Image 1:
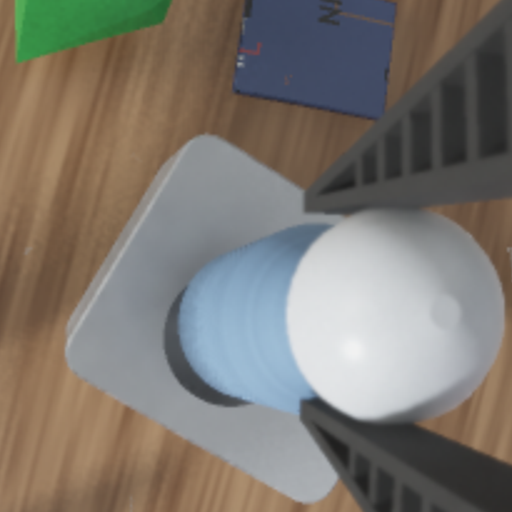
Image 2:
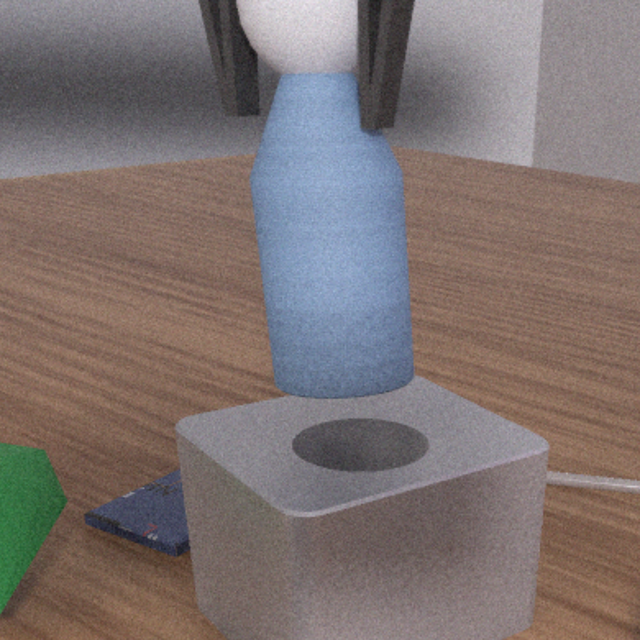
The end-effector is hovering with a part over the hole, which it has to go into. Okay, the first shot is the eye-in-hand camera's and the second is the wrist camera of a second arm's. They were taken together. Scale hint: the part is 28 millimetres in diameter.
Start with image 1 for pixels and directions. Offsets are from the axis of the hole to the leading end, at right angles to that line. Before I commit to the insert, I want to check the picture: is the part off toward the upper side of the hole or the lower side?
It's off toward the upper side in the picture.
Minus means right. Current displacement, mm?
-1 mm
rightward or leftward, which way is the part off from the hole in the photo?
rightward
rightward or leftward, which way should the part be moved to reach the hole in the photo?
leftward
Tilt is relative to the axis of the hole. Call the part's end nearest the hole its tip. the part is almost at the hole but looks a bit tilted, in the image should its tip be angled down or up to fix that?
its tip should be angled up.
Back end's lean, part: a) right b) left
a
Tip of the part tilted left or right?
Left
